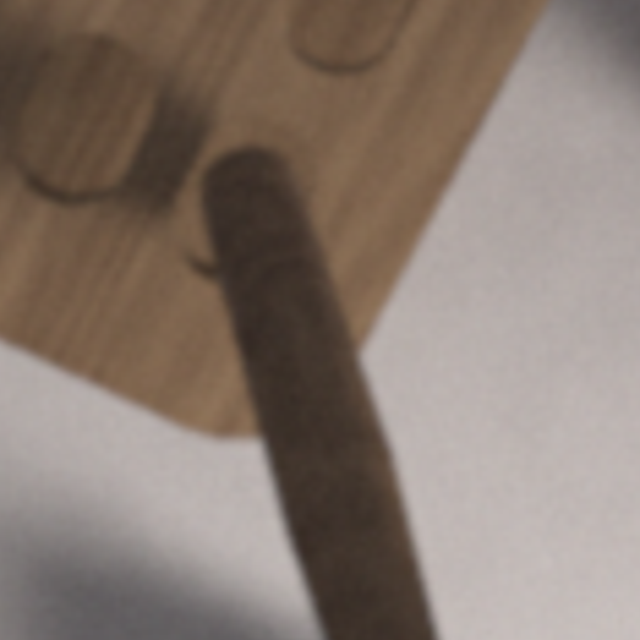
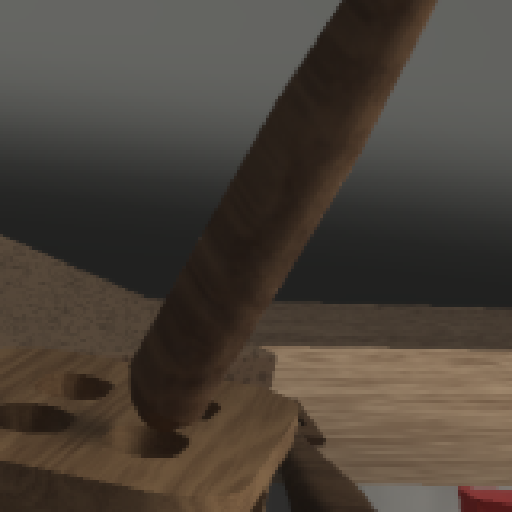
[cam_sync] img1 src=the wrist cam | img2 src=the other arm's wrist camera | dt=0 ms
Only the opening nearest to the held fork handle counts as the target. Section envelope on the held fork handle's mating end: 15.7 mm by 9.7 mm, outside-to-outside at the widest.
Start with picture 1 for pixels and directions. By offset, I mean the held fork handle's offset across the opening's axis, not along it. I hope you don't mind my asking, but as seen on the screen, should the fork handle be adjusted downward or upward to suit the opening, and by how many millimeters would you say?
Downward, 1.6 mm
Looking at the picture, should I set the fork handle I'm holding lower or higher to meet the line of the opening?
lower
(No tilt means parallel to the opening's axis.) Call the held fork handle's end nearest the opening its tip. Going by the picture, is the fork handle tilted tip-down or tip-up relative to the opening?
tip-up
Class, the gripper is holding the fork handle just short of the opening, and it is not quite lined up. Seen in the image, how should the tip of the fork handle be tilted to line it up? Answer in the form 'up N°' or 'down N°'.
down 19°
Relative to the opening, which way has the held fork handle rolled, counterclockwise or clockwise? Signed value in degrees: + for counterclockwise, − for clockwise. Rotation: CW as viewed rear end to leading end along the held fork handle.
36
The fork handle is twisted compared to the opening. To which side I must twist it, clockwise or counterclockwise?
Clockwise
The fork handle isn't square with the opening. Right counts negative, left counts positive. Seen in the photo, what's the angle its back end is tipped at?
-13°
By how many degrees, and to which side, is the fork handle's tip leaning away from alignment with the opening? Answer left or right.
13 degrees, left
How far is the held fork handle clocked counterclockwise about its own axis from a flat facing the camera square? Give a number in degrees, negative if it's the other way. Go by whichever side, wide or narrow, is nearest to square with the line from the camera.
-5
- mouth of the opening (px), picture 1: [244, 201]
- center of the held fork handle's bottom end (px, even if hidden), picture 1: [247, 194]
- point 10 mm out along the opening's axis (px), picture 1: [234, 223]
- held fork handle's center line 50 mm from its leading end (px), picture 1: [344, 512]
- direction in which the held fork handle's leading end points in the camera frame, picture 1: [-0.27, -0.56, 0.78]
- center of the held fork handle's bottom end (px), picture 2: [152, 412]
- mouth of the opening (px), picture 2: [145, 440]
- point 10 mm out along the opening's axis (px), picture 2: [156, 376]
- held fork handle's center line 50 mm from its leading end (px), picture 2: [324, 114]
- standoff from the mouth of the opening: 0.0040 m
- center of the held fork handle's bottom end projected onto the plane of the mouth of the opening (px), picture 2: [147, 438]
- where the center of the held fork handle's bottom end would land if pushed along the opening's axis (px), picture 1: [251, 186]
